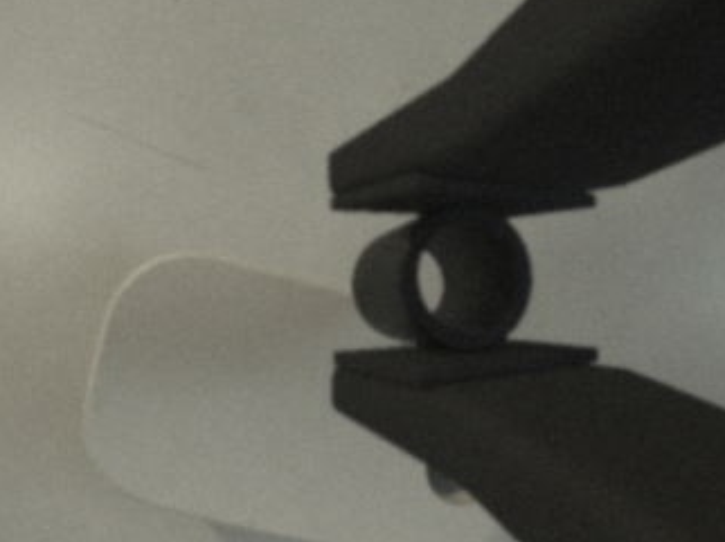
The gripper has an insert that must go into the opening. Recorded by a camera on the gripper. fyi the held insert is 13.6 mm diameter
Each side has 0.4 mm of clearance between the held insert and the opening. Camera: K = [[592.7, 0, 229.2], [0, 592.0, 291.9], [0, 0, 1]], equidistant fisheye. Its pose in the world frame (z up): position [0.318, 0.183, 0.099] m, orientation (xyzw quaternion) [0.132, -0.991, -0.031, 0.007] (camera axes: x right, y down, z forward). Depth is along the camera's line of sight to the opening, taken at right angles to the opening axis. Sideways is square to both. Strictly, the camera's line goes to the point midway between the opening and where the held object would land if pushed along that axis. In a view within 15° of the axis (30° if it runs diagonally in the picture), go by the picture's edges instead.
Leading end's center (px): (405, 284)
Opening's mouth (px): (472, 460)
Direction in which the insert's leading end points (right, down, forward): [0.00, 0.02, 1.00]
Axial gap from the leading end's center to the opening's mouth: 5.4 mm
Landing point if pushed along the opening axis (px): (393, 282)
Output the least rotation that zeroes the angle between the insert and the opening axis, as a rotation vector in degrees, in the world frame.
[-5, -2, 0]
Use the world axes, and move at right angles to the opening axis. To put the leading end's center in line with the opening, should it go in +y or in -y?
+y
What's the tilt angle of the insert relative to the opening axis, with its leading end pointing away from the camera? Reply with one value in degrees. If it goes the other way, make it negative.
+3
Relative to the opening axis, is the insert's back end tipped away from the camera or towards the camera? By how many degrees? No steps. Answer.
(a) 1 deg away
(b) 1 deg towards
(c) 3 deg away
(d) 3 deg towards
d
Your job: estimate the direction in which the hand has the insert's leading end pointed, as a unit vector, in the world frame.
[-0.03, 0.08, -1.00]
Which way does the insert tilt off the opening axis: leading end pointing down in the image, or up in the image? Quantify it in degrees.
4 deg down
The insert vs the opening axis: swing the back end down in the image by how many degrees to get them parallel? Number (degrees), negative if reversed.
+4
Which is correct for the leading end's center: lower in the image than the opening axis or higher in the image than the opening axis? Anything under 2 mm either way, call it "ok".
Higher
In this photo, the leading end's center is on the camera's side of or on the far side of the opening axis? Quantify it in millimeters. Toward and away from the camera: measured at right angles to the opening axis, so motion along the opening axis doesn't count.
23.9 mm to the camera's side
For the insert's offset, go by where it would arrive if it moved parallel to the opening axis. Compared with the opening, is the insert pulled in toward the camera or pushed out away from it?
Pulled in
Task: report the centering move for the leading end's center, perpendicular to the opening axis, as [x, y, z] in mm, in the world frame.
[-19.3, 20.8, 0.0]
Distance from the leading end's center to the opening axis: 28.4 mm
